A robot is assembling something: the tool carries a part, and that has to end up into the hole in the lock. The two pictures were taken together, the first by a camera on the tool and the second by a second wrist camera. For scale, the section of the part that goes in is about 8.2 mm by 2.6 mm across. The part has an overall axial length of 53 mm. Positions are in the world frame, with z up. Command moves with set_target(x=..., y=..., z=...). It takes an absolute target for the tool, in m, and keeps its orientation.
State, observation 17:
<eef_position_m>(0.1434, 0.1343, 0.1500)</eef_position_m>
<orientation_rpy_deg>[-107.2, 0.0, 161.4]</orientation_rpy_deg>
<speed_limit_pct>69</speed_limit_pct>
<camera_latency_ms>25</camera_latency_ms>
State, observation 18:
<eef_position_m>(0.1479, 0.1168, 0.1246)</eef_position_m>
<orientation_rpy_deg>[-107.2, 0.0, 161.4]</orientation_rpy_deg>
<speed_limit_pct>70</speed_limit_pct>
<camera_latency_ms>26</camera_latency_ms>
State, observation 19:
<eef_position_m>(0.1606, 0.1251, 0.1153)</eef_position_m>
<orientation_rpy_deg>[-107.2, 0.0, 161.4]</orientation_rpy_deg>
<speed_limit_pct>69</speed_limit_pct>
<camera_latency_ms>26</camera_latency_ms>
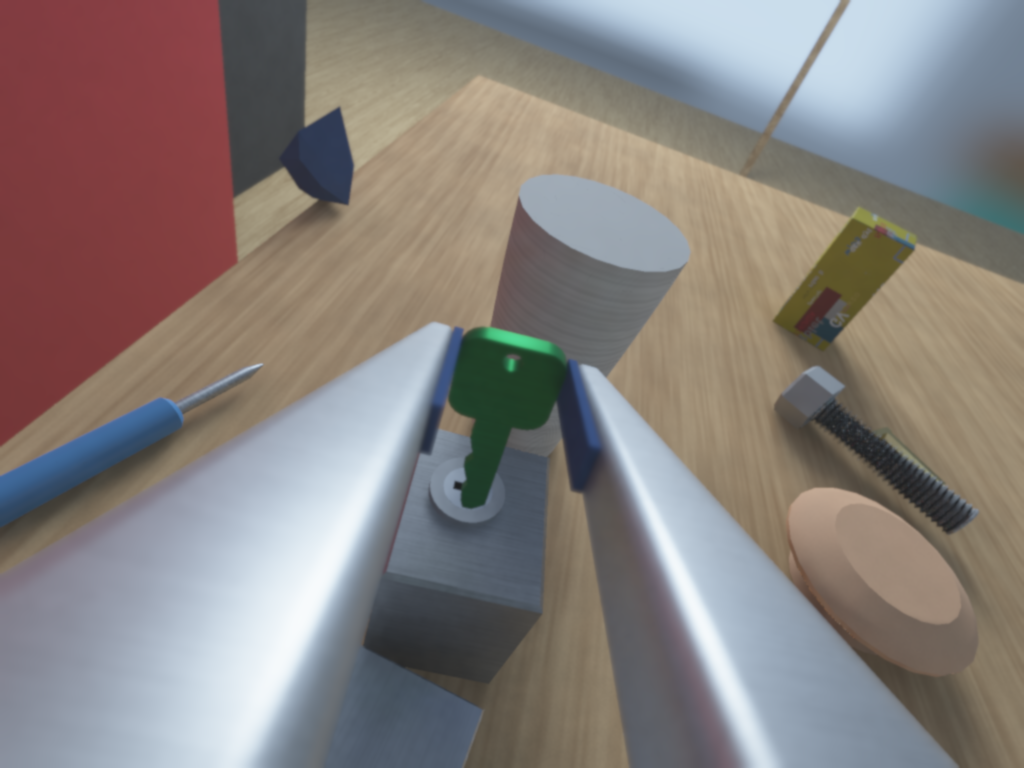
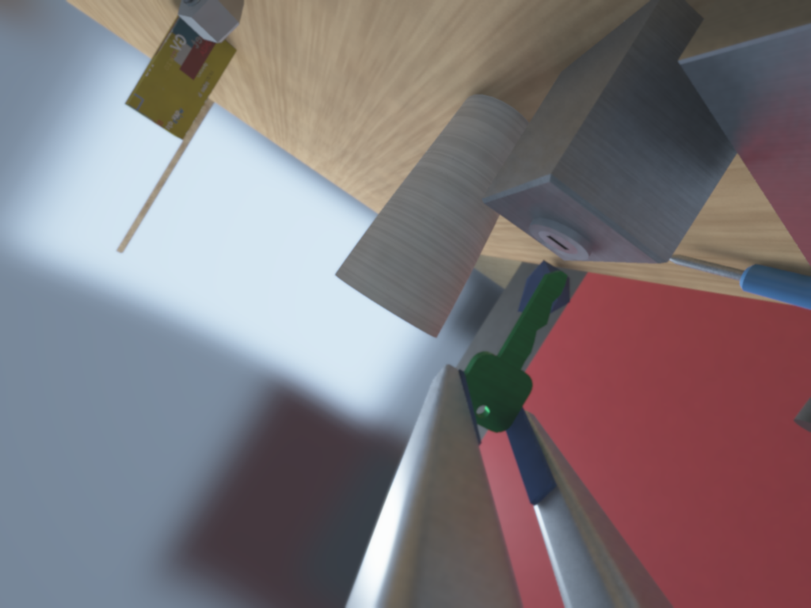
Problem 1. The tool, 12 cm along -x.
set_target(x=0.0406, y=0.1251, z=0.1153)
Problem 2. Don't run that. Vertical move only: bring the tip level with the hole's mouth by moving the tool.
set_target(x=0.1606, y=0.1251, z=0.1047)
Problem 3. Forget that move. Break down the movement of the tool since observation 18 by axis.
(0.0127, 0.0083, -0.0093)
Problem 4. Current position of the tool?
(0.1606, 0.1251, 0.1153)
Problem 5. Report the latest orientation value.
[-107.2, 0.0, 161.4]
